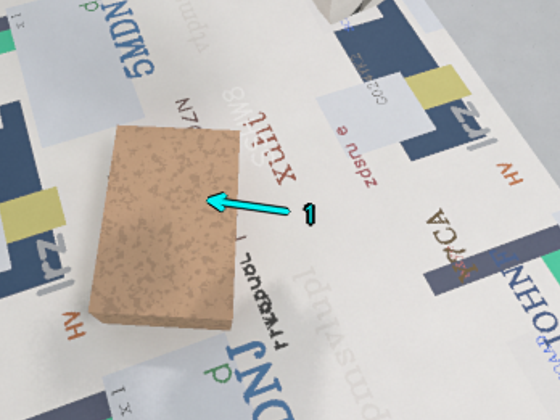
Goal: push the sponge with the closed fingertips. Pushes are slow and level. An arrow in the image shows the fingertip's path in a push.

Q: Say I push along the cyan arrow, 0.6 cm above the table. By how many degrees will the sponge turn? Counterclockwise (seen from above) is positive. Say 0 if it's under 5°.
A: 26

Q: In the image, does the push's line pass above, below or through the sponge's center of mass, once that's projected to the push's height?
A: Above it

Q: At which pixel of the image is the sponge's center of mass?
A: (172, 225)

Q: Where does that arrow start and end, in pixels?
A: From (286, 211) to (210, 200)
